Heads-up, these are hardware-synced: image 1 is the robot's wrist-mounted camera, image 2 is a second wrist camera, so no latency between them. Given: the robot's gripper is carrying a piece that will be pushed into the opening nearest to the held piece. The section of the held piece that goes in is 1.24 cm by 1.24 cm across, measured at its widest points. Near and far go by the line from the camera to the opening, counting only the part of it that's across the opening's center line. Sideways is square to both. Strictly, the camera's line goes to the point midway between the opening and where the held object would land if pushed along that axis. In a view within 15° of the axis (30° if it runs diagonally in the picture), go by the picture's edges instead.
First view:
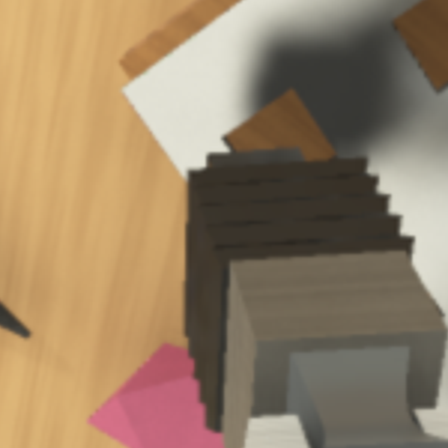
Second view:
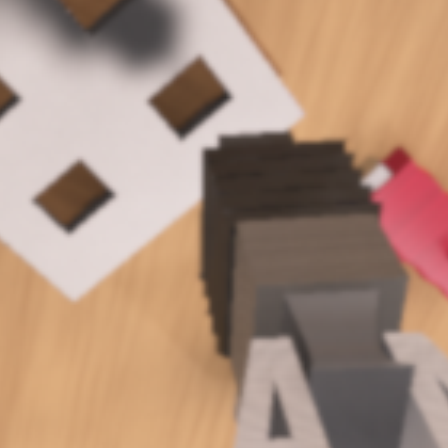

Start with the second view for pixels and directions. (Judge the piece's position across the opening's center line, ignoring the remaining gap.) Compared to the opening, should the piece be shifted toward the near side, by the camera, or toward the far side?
Toward the near side, 1.7 mm.
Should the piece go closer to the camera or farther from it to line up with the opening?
Closer
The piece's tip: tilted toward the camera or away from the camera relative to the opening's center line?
Away
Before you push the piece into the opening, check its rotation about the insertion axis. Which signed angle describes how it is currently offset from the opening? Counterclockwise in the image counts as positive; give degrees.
-36°
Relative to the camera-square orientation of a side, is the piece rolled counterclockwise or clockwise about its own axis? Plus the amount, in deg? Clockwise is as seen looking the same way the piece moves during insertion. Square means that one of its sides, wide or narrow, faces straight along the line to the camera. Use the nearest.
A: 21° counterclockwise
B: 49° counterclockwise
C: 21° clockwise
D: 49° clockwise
C
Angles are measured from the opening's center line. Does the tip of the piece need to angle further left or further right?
Further left
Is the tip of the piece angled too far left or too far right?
Too far right
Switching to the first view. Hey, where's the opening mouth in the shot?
[279, 147]
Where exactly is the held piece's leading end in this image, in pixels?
[249, 190]
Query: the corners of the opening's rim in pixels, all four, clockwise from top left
[220, 137], [292, 88], [339, 157], [266, 204]
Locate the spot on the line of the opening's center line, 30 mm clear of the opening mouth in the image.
[262, 207]
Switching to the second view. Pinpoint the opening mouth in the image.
[190, 99]
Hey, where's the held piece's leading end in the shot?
[251, 164]
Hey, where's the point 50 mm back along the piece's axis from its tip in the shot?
[308, 318]
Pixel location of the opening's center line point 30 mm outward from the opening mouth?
[252, 181]
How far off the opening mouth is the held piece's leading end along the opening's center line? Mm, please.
24.3 mm
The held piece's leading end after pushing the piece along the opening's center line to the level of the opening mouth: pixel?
[201, 99]
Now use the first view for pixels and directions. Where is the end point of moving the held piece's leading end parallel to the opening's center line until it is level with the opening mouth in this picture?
[264, 144]
